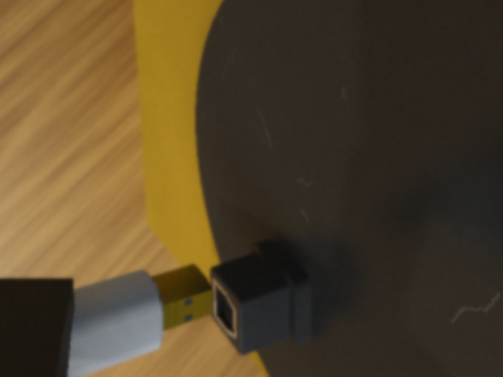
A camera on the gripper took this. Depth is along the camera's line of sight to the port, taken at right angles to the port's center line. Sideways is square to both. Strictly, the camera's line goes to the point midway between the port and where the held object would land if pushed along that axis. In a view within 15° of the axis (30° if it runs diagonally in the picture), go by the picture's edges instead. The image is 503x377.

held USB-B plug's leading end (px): (203, 290)
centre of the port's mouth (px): (224, 310)
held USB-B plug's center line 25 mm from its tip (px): (88, 327)
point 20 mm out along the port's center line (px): (145, 339)
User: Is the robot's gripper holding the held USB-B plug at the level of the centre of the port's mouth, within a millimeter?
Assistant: no
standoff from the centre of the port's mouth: 9.0 mm
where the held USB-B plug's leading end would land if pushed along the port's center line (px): (241, 277)
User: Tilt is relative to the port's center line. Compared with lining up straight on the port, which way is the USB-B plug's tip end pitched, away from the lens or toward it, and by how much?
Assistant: Away from the lens, 4°
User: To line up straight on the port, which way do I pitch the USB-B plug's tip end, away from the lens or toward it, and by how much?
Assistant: Toward the lens, 4°
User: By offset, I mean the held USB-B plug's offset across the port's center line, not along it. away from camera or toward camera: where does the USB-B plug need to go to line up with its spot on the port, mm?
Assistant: away from camera, 14.7 mm
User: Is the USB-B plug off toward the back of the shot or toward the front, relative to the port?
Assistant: Toward the front
